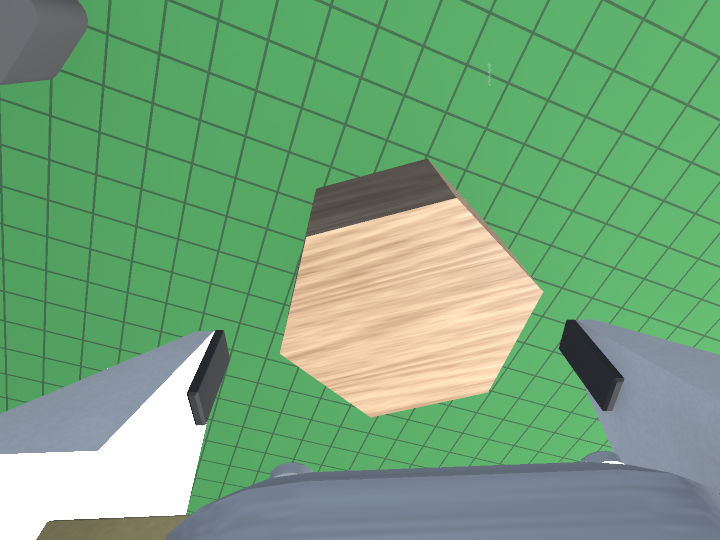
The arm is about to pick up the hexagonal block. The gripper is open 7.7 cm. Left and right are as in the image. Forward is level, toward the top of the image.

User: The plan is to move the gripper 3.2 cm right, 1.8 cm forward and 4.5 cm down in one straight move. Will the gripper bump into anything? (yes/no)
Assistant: yes

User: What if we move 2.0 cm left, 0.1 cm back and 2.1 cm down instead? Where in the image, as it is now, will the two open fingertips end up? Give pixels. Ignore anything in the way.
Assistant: (174, 300) and (455, 292)

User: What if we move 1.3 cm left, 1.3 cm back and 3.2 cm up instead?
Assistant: (117, 520) and (552, 503)

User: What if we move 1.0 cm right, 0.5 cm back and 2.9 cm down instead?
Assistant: (287, 293) and (545, 285)

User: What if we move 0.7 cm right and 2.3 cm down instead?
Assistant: (274, 291) and (547, 283)

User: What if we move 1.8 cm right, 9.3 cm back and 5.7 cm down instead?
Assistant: (328, 427) and (496, 421)

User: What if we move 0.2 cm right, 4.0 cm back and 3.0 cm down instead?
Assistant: (274, 383) and (501, 376)

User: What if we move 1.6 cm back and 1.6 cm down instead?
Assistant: (250, 353) and (521, 344)
